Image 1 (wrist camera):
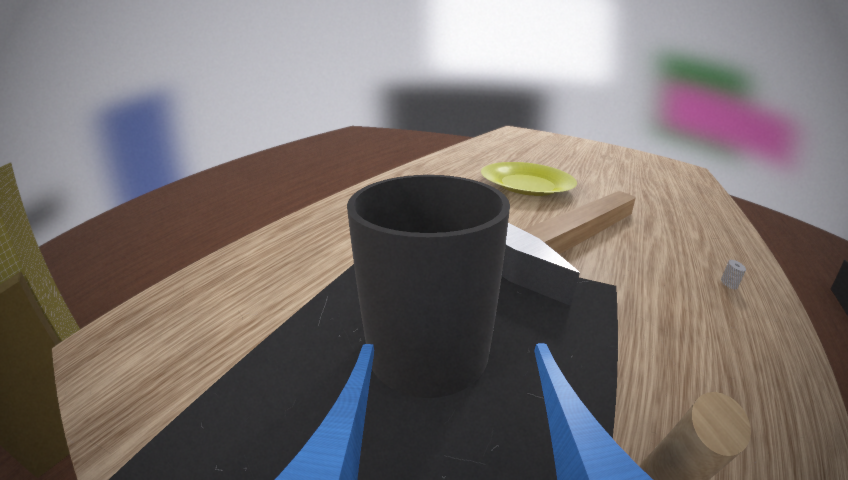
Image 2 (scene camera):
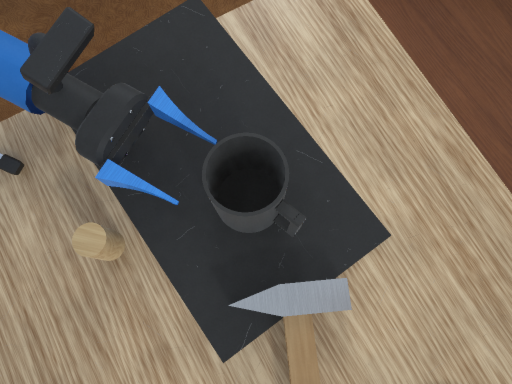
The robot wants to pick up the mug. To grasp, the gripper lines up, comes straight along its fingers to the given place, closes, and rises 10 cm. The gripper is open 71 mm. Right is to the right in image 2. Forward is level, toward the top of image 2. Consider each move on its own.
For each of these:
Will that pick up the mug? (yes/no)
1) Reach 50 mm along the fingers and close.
no
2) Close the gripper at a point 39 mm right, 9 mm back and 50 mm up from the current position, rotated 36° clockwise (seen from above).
no
